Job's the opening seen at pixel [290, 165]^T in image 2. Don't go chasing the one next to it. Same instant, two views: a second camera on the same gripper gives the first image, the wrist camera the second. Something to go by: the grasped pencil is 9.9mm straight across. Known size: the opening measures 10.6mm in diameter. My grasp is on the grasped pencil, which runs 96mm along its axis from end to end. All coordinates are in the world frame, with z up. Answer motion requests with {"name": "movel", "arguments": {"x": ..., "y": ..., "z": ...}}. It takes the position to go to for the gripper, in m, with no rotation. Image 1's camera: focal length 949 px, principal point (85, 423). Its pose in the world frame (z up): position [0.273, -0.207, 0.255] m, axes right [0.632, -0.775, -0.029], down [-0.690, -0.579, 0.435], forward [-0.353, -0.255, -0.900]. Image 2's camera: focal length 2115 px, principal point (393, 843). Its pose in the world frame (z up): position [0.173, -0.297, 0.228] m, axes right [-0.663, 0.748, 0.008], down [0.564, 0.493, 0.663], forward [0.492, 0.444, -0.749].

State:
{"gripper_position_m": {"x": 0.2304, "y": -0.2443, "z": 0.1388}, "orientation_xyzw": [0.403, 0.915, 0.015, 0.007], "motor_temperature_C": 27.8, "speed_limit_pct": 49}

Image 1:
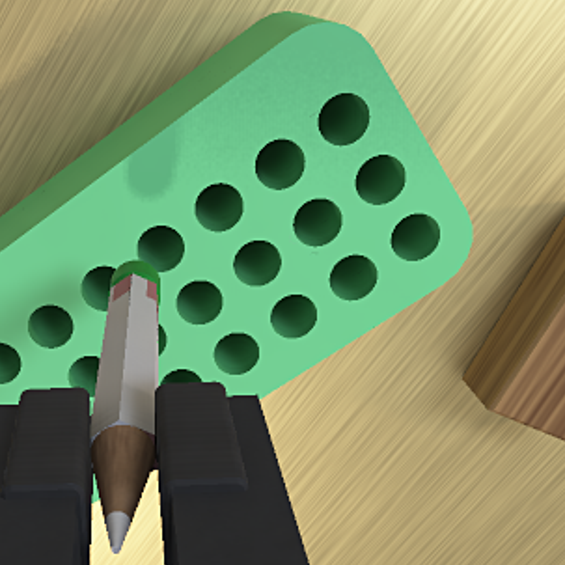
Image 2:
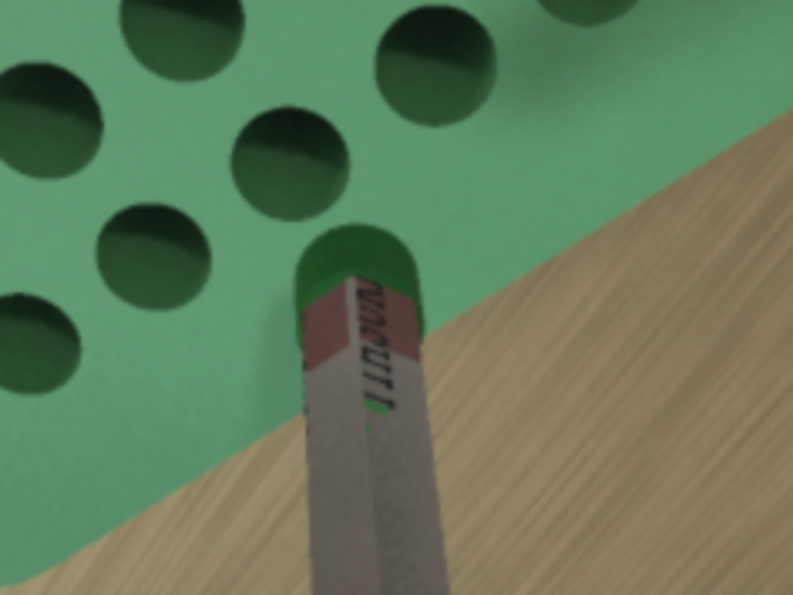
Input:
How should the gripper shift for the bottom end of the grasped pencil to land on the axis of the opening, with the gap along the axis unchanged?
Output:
{"name": "movel", "arguments": {"x": 0.2347, "y": -0.2483, "z": 0.1388}}
